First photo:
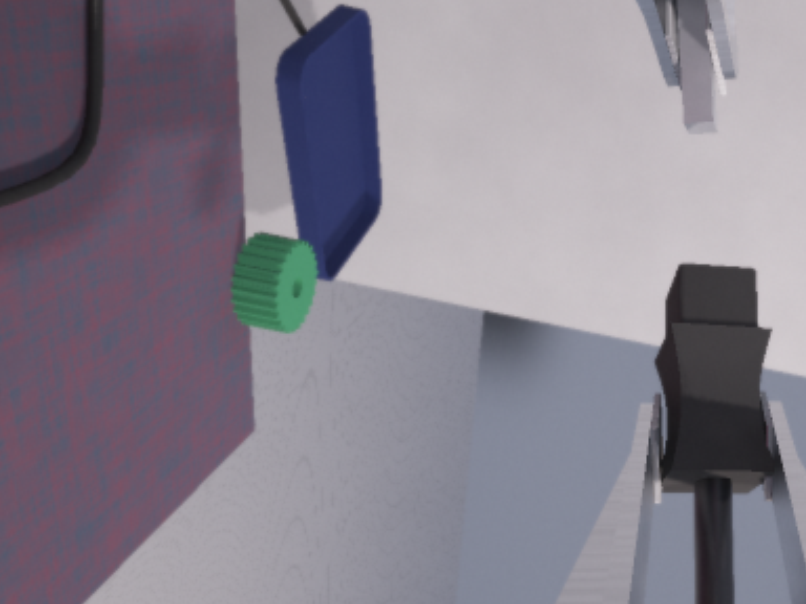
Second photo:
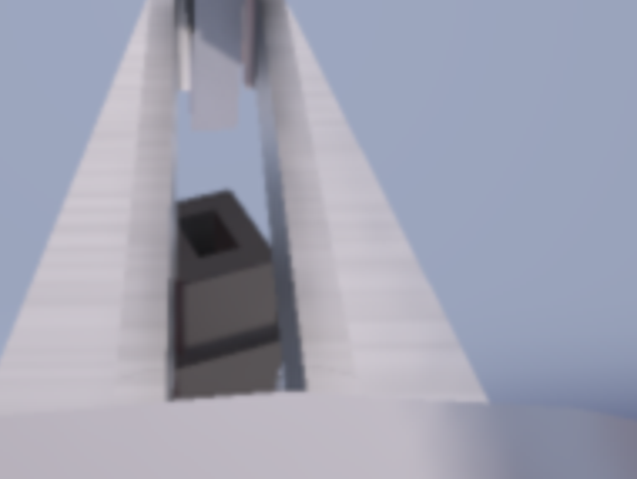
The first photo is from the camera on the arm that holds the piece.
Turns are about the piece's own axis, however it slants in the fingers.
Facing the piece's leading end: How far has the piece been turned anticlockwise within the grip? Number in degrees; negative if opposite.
11
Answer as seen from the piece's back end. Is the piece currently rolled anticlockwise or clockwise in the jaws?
Clockwise
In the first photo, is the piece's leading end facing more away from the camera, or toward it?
Away
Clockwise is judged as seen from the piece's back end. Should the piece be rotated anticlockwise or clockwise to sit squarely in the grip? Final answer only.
Anticlockwise
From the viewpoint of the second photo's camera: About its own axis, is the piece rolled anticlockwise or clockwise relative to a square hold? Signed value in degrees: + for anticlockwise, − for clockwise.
11
